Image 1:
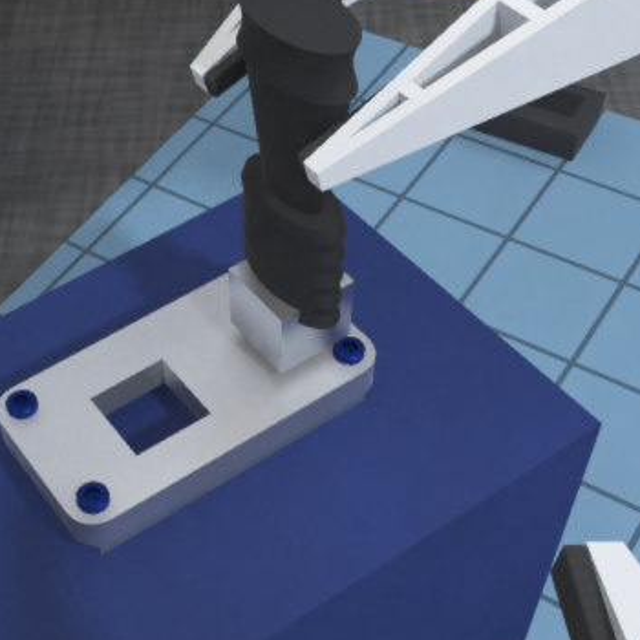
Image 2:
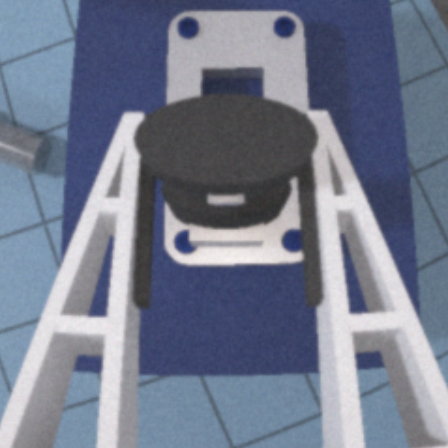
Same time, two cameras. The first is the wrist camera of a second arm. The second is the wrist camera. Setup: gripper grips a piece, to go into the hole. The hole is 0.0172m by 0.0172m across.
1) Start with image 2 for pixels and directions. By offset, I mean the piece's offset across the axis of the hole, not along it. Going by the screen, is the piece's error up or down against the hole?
The error is down on the screen.
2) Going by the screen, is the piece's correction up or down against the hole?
The correction is up on the screen.
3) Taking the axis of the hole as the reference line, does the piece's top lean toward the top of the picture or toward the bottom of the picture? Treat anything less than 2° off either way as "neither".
neither
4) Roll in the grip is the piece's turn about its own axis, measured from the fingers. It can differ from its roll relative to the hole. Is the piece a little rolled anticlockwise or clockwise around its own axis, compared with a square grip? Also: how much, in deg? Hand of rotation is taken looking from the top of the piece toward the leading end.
0°
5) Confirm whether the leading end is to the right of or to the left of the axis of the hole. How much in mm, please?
Left, 1.4 mm
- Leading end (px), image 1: [289, 330]
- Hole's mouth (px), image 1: [149, 406]
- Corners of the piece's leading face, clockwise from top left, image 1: [233, 324], [296, 289], [346, 336], [281, 373]
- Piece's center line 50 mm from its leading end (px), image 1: [293, 134]
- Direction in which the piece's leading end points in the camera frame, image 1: [0.09, 0.63, 0.77]
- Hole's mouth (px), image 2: [232, 97]
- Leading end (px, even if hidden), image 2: [226, 214]
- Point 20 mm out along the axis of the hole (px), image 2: [233, 70]
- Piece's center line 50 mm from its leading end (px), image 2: [226, 173]
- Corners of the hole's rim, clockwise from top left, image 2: [201, 67], [263, 67], [265, 127], [200, 127]
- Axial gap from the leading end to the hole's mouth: 2.2 mm
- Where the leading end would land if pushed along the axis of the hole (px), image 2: [226, 216]
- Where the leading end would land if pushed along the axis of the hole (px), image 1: [289, 337]
